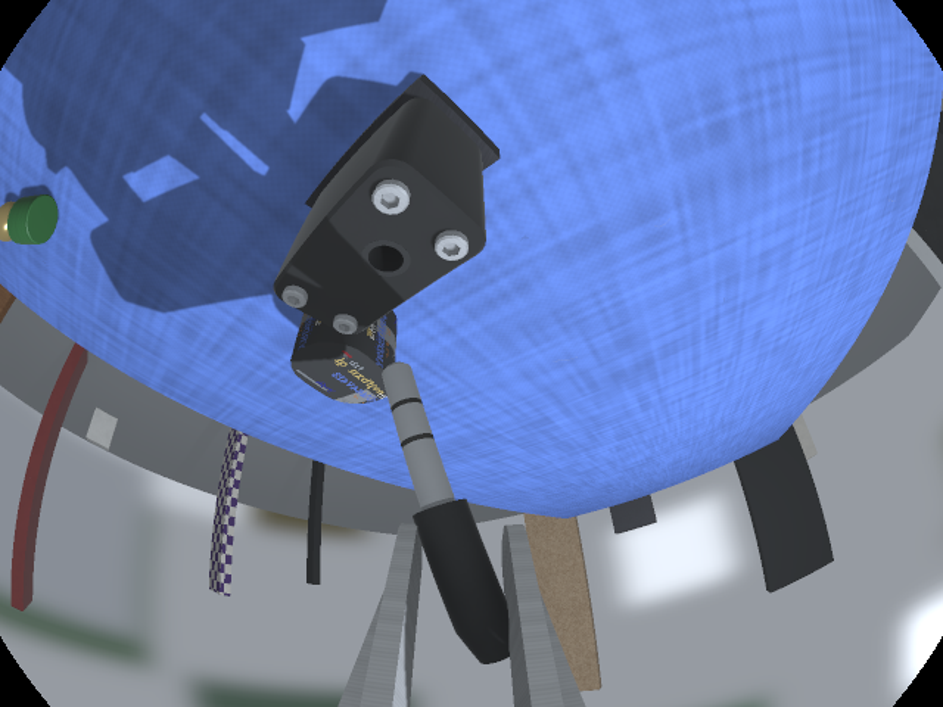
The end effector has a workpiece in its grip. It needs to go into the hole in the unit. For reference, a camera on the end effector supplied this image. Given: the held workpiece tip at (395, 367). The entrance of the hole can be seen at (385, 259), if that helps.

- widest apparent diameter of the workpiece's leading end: 21 px
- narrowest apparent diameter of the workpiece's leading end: 11 px
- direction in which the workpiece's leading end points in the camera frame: [-0.34, -0.80, 0.49]
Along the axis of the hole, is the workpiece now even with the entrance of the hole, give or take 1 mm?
no
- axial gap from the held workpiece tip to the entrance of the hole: 11.3 mm
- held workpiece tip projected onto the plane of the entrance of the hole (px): (401, 324)
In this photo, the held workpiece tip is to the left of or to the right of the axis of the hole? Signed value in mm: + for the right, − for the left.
5.6
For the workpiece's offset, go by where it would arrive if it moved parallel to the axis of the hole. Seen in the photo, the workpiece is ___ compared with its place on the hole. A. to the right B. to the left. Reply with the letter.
A
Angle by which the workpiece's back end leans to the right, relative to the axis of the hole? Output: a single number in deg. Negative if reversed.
19
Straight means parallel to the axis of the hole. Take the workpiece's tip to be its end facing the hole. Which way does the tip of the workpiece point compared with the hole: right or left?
Left
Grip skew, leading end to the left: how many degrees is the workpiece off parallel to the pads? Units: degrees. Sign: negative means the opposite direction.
20
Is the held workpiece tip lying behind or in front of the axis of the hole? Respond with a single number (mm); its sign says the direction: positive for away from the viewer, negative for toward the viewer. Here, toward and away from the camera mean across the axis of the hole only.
19.2
